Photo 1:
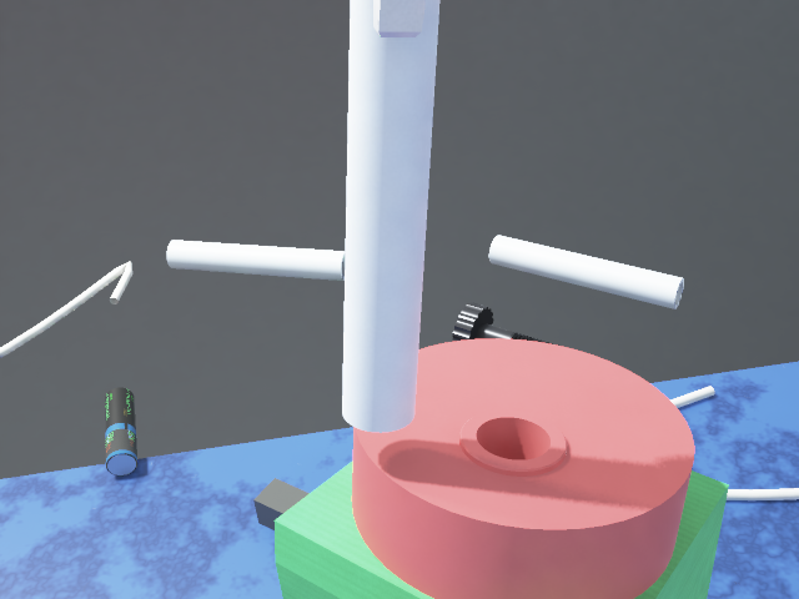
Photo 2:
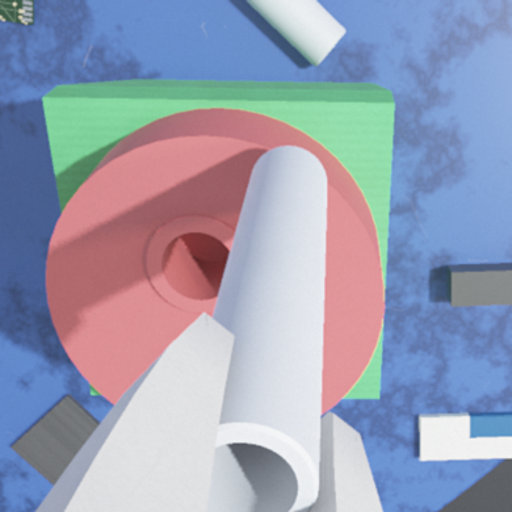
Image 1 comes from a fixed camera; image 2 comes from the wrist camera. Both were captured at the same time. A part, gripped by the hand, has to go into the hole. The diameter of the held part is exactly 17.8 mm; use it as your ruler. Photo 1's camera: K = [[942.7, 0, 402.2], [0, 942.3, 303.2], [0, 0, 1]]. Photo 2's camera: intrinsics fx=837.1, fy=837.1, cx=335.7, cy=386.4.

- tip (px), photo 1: (378, 412)
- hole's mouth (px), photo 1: (513, 437)
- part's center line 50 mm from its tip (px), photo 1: (386, 221)
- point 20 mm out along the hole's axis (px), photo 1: (521, 371)
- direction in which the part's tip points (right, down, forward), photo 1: [-0.05, 0.89, 0.45]
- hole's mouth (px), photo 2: (198, 267)
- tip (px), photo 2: (288, 184)
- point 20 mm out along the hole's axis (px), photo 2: (186, 300)
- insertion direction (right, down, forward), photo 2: [0.00, -0.53, 0.85]
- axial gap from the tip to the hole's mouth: 11.2 mm
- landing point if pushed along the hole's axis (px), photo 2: (291, 169)
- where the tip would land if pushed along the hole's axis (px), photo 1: (376, 449)
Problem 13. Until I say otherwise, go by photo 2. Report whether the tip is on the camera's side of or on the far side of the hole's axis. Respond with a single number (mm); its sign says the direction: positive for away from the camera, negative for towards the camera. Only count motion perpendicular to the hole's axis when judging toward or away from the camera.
-32.0
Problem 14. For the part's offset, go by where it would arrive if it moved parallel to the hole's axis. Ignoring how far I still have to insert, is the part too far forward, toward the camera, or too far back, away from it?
It's too far forward.
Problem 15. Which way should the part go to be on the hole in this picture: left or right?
left
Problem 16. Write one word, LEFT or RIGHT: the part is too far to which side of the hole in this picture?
RIGHT
